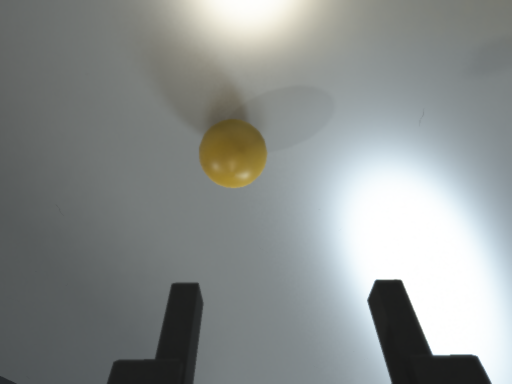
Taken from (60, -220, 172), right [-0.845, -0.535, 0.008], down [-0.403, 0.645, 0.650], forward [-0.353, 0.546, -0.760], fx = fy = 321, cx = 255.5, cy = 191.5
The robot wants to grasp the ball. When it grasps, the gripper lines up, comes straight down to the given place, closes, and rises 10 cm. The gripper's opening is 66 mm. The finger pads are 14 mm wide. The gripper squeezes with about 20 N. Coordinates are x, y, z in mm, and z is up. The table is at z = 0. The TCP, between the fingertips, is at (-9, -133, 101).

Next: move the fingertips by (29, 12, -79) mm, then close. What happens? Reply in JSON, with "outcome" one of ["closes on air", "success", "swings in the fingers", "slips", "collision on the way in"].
{"outcome": "success"}

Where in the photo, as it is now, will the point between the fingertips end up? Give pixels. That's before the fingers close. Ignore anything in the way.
(221, 161)
